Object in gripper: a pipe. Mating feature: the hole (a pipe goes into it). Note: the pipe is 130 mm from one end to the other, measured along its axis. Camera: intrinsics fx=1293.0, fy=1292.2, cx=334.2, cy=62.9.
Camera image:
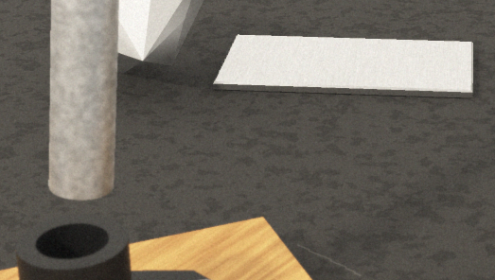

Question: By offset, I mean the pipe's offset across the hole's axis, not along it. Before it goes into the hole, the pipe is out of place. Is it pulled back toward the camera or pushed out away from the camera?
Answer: Pulled back
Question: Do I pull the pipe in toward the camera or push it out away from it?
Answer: Push it out away from the camera, 1.6 mm.
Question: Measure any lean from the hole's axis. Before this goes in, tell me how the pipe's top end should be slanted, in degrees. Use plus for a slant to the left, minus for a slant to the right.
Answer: +6°
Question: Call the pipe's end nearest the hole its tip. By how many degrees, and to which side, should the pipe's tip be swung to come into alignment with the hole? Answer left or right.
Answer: 6 degrees, right
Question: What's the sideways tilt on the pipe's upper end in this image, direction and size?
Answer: Right, 6°
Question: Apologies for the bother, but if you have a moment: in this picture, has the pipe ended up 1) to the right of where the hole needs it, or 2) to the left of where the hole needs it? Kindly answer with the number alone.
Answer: 1
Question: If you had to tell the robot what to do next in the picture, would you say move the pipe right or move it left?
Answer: I'd say move it left.
